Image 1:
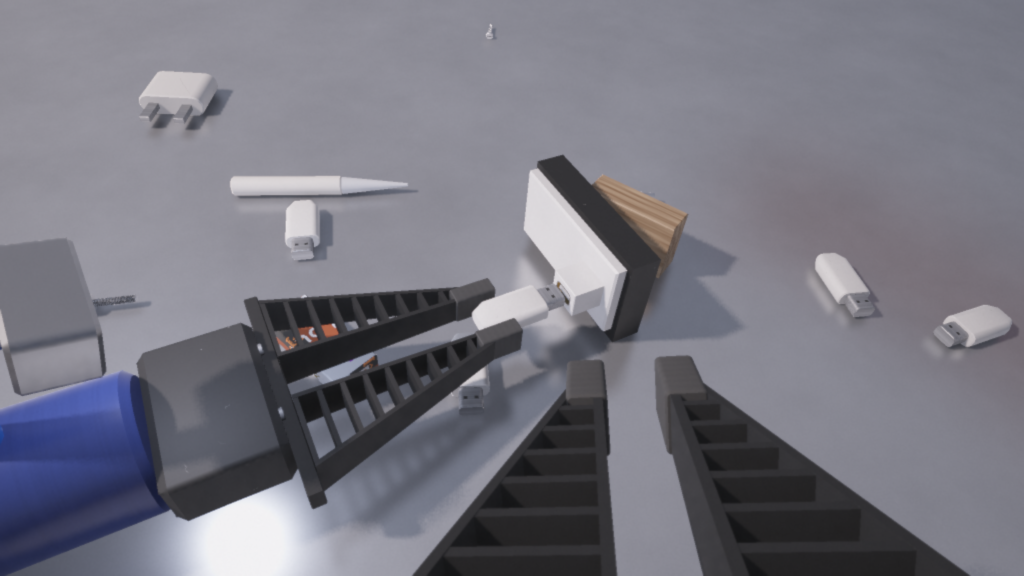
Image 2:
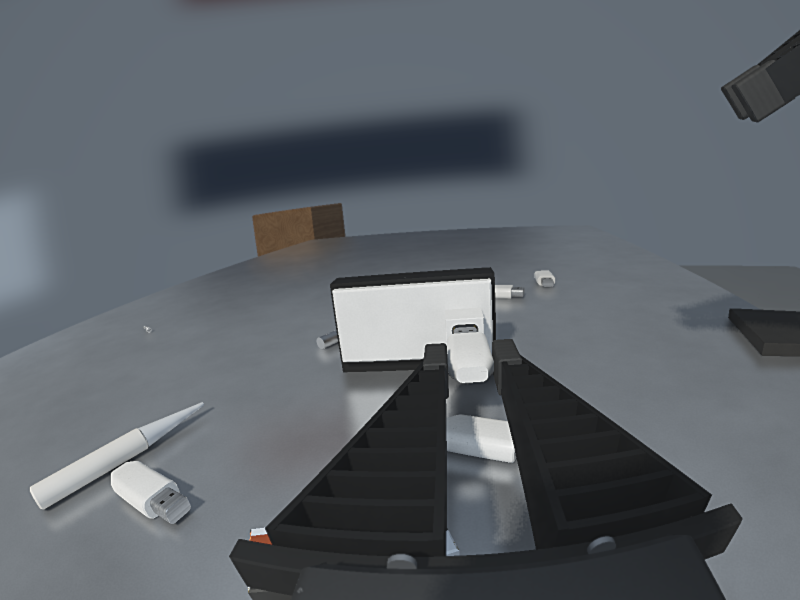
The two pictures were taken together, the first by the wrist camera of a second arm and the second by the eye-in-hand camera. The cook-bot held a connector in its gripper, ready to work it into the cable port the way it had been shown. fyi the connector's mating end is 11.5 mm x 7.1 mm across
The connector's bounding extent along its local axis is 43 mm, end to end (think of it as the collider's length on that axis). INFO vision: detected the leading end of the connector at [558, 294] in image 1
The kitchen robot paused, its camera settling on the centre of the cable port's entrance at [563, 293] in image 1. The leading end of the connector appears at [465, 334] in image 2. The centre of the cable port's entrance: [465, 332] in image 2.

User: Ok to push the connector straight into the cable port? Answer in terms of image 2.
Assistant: Yes. It's lined up and straight, so push it straight in.
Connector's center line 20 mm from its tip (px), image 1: [522, 307]
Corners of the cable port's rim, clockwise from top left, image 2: [452, 326], [477, 324], [477, 338], [453, 340]
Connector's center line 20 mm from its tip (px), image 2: [468, 350]
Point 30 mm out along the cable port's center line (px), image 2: [469, 357]
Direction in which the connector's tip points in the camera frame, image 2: [0.10, -0.27, 0.96]
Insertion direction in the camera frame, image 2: [0.10, -0.27, 0.96]
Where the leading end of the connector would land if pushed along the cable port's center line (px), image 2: [465, 332]
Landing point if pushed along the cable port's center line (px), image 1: [563, 292]
